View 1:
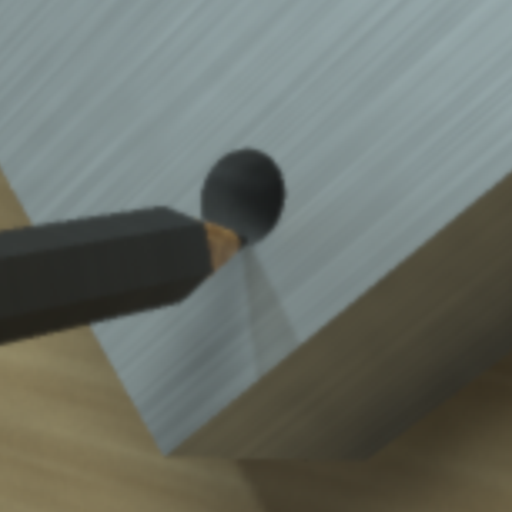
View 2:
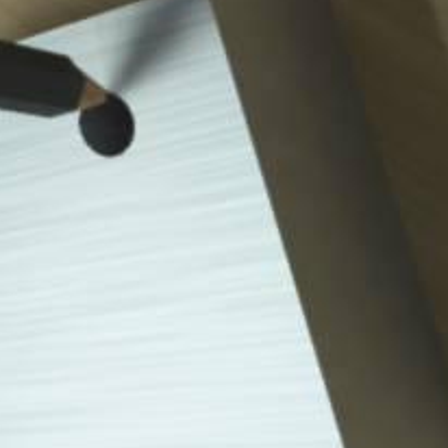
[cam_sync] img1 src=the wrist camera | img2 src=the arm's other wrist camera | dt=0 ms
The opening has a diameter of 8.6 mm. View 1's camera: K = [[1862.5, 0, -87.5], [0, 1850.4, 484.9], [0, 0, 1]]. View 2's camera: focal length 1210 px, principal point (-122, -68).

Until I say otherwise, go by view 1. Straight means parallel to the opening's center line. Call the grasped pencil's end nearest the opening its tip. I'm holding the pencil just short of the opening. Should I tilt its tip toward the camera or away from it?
Toward the camera.

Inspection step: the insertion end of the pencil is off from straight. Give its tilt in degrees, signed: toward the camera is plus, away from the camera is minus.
-6°

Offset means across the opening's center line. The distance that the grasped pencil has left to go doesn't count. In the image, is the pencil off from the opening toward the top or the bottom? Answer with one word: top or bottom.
bottom

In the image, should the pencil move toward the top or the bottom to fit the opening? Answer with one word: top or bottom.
top

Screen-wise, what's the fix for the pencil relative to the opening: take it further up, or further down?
Take it further up on the screen.

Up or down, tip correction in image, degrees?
Down 10°

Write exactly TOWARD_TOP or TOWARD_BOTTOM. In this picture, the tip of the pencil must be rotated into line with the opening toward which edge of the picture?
TOWARD_BOTTOM

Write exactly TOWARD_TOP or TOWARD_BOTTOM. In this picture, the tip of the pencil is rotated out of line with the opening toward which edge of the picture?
TOWARD_TOP

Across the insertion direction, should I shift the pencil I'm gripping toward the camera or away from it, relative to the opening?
I should shift it away from the camera.

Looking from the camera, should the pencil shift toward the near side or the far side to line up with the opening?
Far side

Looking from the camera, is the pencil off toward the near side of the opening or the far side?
Near side
